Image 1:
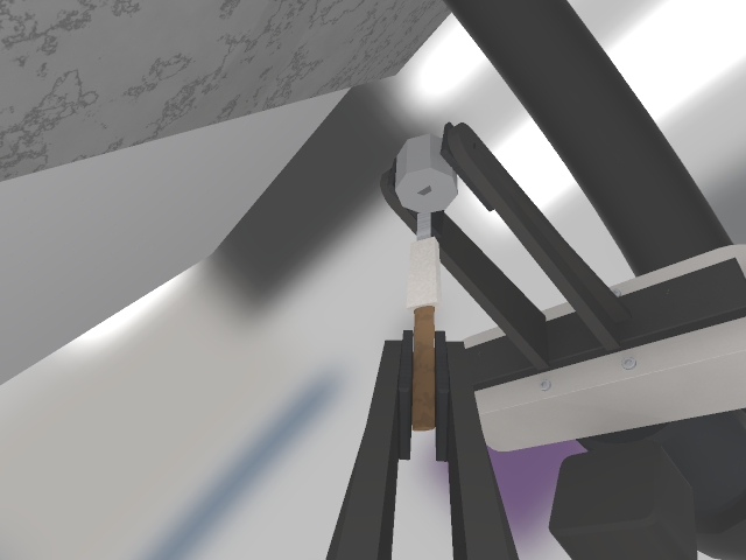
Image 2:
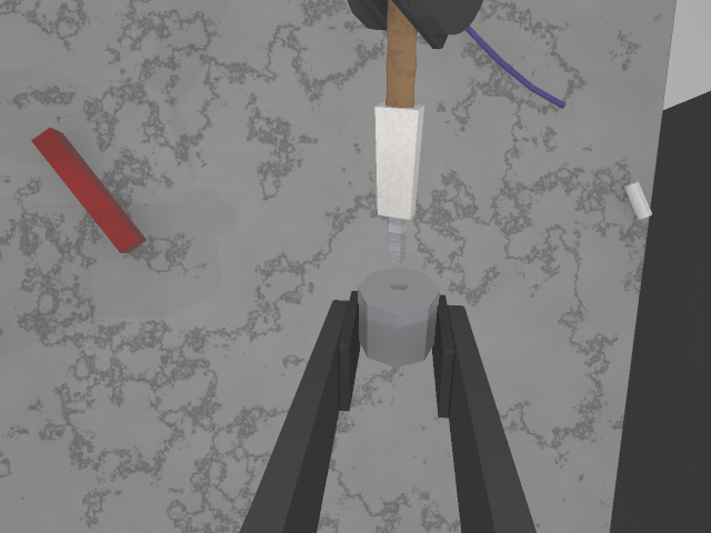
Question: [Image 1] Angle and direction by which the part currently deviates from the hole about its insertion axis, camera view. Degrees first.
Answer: 16.8° clockwise

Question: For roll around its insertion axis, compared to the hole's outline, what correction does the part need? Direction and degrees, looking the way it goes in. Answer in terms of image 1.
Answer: Counterclockwise 16.8°

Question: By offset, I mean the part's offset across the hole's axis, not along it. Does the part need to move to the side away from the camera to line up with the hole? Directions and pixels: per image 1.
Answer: No
